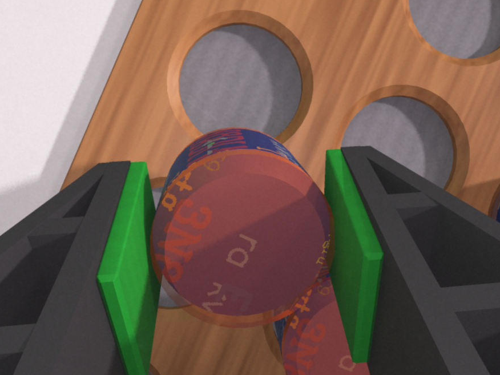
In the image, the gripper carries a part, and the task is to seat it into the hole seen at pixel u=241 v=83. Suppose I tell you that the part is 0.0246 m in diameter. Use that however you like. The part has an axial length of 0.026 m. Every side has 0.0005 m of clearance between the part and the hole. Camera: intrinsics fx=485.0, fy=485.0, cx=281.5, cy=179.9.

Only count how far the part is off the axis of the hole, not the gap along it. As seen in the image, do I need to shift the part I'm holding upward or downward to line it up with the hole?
upward

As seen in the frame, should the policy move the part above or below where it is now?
Above

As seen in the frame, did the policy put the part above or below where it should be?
Below

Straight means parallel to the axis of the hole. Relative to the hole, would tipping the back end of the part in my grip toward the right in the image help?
No

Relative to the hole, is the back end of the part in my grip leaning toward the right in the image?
Yes

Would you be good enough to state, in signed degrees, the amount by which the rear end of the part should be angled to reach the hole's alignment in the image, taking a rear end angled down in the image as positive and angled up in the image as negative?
-13°

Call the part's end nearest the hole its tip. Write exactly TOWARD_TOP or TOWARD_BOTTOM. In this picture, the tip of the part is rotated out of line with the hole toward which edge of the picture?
TOWARD_TOP

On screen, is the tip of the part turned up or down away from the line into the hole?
up

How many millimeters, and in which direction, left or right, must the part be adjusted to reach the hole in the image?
1 mm, right

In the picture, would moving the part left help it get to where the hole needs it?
No
